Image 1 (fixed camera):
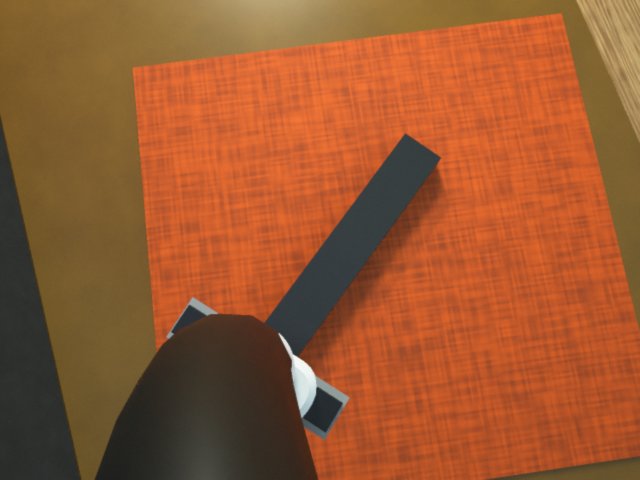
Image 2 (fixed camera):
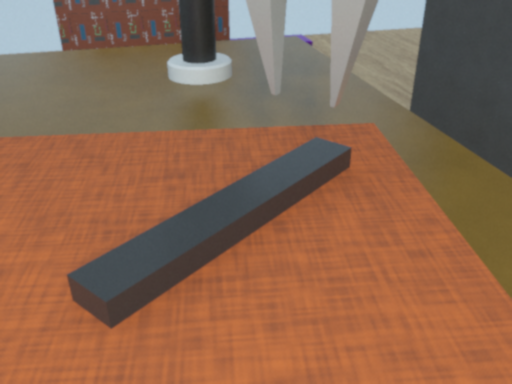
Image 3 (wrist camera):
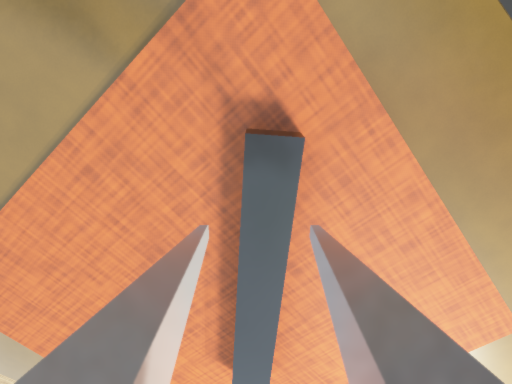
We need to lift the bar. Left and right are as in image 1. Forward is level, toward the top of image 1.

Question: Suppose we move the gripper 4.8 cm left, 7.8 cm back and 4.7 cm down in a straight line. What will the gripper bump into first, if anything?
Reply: Nothing
